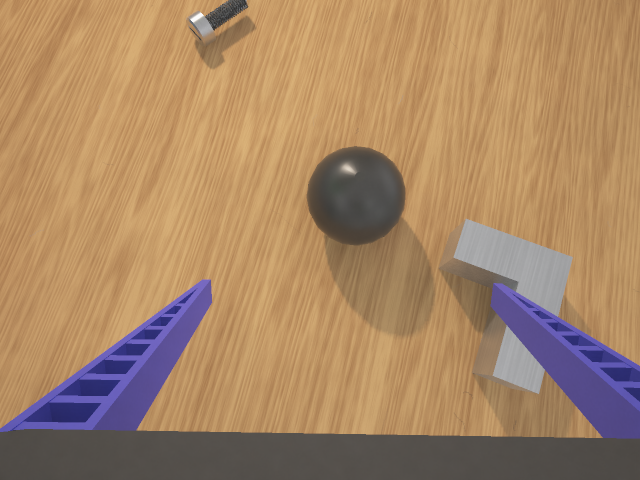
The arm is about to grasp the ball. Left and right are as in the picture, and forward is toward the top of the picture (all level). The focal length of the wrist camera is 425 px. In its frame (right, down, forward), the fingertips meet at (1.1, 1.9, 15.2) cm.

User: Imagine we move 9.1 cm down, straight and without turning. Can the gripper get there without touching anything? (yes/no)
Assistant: yes

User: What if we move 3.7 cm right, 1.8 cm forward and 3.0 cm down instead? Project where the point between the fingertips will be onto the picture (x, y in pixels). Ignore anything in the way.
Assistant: (430, 260)

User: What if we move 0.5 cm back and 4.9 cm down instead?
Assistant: (344, 316)
